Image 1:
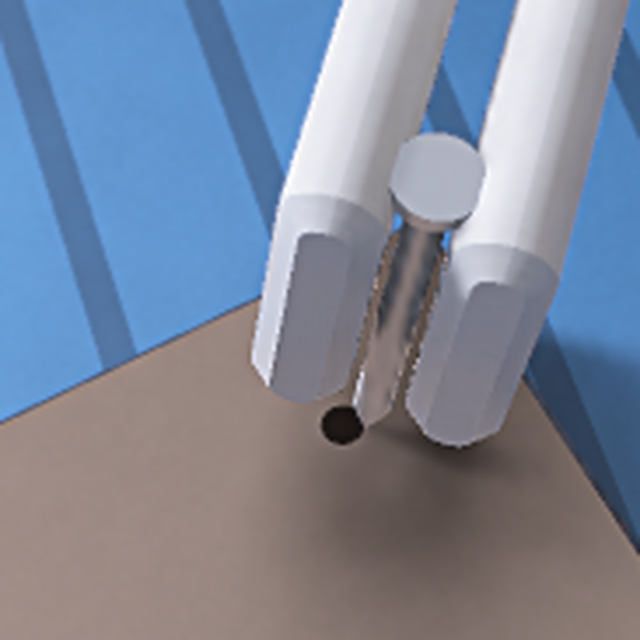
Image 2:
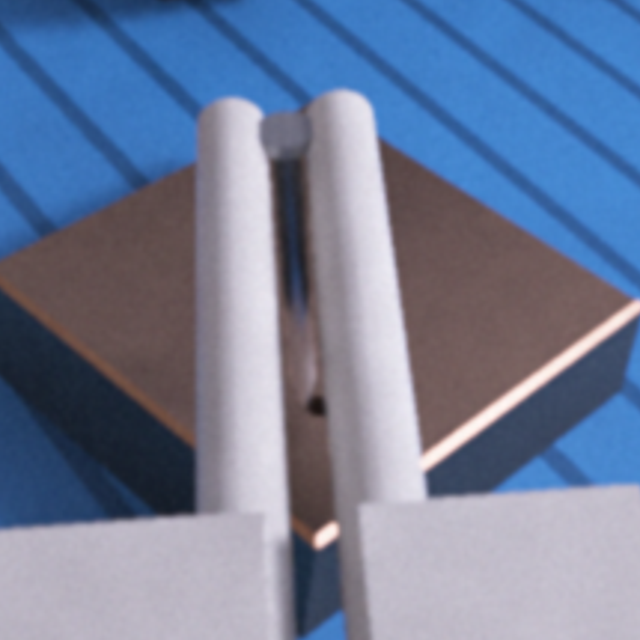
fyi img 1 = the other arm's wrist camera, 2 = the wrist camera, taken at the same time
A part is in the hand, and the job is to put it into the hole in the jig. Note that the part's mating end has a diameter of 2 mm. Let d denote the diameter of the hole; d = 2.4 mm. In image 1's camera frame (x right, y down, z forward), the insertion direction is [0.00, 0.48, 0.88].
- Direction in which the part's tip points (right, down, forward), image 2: [0.05, 0.83, 0.56]
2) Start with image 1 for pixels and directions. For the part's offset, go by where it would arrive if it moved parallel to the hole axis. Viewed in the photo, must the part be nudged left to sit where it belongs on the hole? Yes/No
Yes
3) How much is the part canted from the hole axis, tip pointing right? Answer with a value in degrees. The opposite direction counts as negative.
-8
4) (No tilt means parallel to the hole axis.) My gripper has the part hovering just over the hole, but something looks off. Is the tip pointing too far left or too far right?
Too far left.
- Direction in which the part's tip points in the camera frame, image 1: [-0.15, 0.44, 0.88]
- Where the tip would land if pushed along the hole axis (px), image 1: [366, 426]
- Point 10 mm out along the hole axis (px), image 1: [334, 337]
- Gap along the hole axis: 0.0002 m
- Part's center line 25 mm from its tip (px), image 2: [286, 154]
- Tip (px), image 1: [366, 425]
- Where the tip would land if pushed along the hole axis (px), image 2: [304, 407]
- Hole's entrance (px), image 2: [319, 406]
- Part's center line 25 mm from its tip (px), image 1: [431, 201]
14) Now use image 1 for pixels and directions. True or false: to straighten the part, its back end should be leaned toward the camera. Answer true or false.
false
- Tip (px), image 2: [304, 406]
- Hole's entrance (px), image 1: [342, 425]
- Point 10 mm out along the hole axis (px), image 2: [333, 312]
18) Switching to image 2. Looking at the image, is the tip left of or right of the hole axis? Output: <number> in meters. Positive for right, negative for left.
-0.0012
